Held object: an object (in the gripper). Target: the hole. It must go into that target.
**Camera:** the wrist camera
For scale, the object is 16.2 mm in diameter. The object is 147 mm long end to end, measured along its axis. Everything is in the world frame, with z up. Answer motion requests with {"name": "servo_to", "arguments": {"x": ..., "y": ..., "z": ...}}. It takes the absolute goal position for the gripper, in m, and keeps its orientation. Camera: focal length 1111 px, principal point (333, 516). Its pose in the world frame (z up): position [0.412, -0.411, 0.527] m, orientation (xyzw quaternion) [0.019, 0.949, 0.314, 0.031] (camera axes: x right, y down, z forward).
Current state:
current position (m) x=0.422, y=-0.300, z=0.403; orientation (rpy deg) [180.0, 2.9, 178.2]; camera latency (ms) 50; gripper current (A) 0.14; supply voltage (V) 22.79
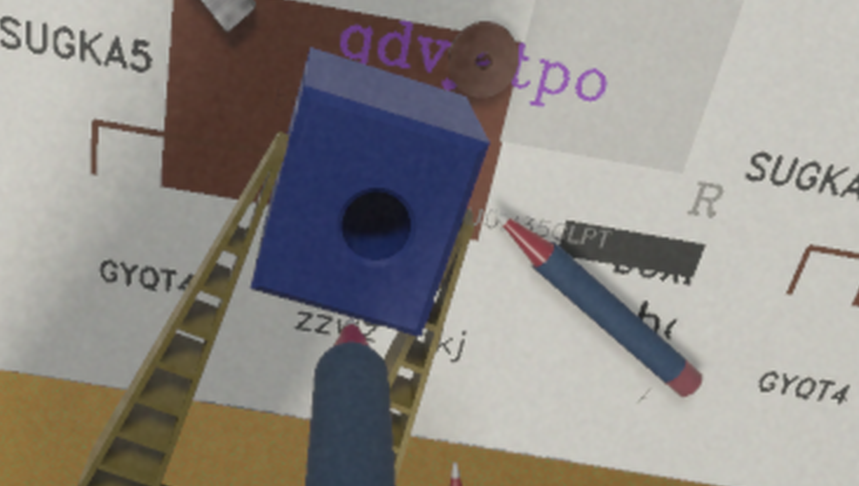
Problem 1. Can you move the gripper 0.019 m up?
{"name": "servo_to", "arguments": {"x": 0.422, "y": -0.300, "z": 0.422}}
